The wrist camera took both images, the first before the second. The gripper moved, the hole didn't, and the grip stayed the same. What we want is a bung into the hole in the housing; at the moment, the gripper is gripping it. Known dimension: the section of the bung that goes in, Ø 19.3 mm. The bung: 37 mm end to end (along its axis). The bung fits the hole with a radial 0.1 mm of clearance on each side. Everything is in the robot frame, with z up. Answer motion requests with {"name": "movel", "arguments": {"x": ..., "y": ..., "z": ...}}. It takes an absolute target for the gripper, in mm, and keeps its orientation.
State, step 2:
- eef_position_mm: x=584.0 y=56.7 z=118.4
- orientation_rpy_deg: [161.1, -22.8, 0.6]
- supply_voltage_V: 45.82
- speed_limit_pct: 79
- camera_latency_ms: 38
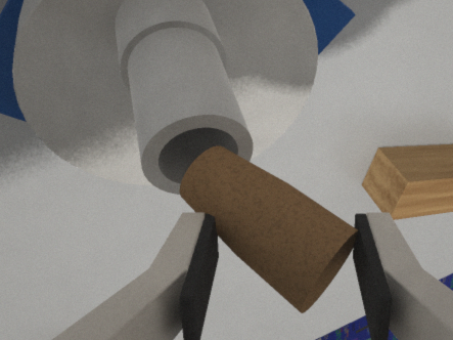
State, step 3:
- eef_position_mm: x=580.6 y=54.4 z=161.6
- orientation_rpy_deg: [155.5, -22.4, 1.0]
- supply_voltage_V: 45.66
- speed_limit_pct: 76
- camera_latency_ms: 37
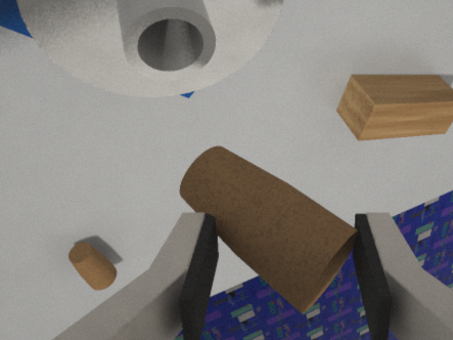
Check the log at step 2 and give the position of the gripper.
x=584.0 y=56.7 z=118.4

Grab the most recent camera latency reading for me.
37 ms

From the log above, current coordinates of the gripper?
x=580.6 y=54.4 z=161.6
